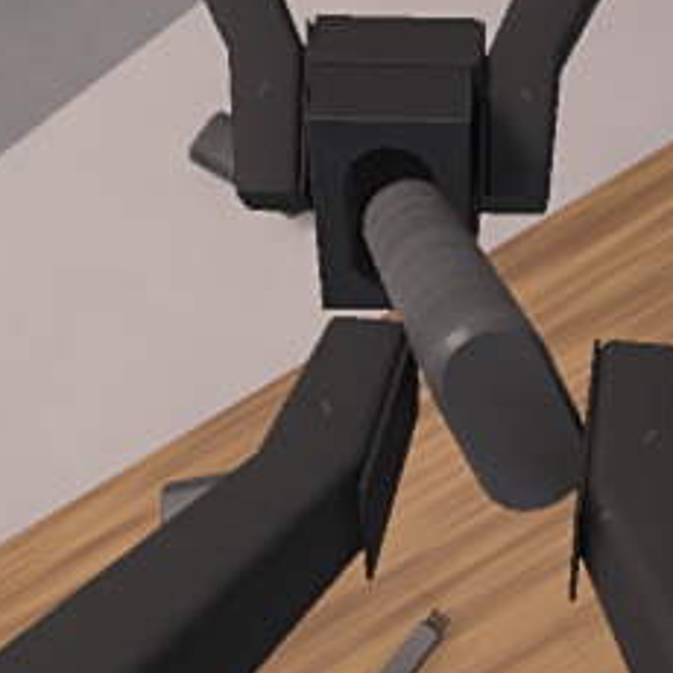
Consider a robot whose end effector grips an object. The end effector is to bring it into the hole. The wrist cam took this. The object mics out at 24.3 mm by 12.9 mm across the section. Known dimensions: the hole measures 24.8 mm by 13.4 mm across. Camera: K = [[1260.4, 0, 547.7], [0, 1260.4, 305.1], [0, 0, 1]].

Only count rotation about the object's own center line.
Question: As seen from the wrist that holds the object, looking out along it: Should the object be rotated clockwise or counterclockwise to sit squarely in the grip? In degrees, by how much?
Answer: Clockwise, 27 degrees

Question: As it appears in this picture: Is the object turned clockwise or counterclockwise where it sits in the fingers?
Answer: Counterclockwise

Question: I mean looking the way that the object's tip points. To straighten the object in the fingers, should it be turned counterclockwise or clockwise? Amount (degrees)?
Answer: Clockwise, 27 degrees
